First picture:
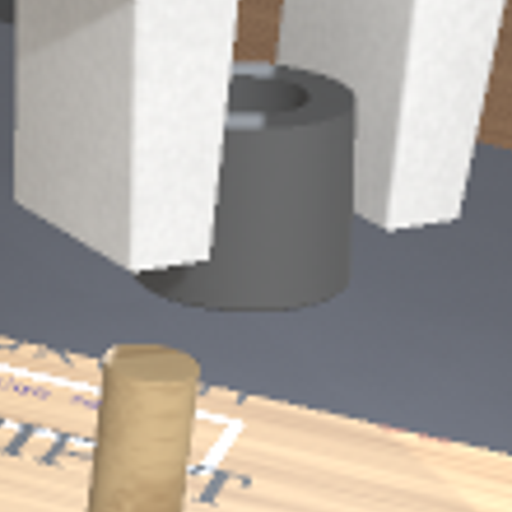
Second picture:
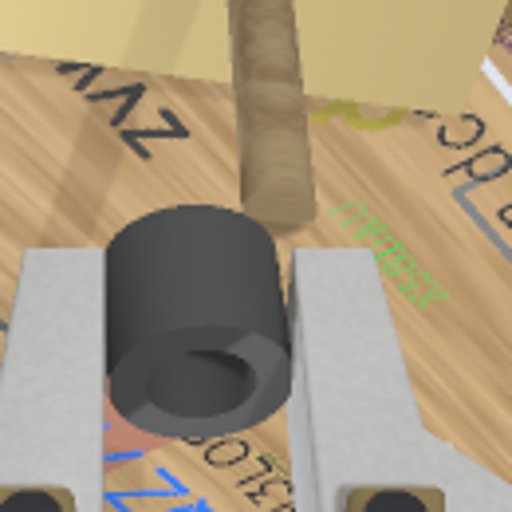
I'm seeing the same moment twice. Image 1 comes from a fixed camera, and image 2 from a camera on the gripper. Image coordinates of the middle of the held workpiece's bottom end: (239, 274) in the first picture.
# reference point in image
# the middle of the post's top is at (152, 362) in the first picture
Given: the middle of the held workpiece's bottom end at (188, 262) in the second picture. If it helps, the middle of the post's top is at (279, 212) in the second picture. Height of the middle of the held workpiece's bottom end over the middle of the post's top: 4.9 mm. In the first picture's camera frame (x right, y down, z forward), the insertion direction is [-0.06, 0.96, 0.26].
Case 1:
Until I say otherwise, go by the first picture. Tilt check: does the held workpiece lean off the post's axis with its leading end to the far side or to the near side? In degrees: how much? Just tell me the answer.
1 deg to the near side
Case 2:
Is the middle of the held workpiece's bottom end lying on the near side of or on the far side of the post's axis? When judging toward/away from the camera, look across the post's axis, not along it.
far side
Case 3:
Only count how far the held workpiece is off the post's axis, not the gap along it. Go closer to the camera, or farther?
Closer.
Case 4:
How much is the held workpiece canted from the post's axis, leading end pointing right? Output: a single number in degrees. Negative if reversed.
5
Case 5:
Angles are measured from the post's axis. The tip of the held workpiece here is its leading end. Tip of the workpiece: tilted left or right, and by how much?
Right by 5°
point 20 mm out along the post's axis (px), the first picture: (183, 91)
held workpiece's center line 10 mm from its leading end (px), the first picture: (242, 139)
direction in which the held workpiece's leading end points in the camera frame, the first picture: [0.02, 0.98, 0.22]
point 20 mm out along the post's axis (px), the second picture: (295, 382)
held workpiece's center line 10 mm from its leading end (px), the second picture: (198, 353)
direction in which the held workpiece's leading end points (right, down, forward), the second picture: [-0.05, -0.75, 0.66]
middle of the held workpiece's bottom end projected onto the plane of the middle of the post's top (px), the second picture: (187, 223)
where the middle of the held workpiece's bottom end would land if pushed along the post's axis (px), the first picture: (231, 339)
